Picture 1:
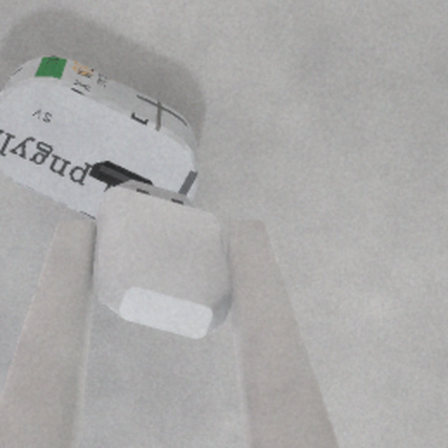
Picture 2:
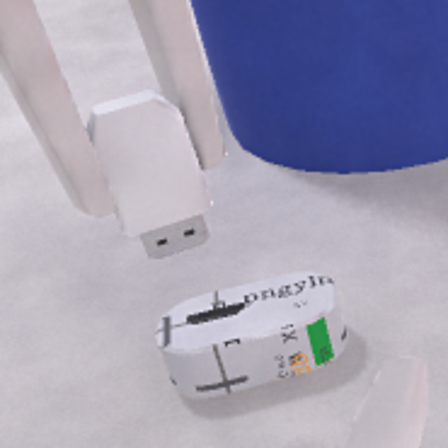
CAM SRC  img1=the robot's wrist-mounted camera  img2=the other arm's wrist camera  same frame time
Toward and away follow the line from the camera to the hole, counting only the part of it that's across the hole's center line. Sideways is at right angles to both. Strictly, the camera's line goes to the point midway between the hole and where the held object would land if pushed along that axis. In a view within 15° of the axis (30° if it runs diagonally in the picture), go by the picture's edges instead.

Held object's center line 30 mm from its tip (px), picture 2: [137, 136]
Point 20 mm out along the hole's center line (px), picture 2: [194, 249]
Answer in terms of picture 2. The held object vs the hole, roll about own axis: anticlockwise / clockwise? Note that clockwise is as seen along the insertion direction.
Anticlockwise
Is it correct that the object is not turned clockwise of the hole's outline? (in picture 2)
Yes
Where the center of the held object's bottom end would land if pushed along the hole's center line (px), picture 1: [157, 138]
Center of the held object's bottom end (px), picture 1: [154, 198]
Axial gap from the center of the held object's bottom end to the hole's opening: 28 mm
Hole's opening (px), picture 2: [215, 314]
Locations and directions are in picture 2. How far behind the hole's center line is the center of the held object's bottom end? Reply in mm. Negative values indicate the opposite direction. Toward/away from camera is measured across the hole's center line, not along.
-11
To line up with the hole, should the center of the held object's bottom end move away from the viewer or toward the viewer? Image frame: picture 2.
Away
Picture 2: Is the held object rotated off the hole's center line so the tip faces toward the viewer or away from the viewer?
Away
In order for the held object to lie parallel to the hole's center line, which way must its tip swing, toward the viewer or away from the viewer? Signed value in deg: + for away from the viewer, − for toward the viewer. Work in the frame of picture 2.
-3
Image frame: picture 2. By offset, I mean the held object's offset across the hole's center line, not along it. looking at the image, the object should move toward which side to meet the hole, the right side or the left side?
the right side
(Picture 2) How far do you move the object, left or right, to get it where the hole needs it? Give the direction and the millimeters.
3 mm right
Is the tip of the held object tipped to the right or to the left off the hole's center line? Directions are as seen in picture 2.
Right
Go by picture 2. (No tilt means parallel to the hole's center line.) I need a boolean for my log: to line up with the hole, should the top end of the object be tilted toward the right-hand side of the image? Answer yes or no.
yes
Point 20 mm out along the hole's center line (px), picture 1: [119, 225]
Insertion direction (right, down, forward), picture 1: [0.01, -0.31, 0.95]
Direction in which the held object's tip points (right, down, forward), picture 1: [-0.05, -0.28, 0.96]
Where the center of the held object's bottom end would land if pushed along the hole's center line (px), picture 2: [210, 341]
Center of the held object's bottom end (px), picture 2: [179, 247]
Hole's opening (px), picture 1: [124, 180]
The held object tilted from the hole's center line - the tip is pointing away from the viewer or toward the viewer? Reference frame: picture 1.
Away
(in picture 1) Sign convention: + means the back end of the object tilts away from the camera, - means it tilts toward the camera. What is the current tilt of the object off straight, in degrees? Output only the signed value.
-2
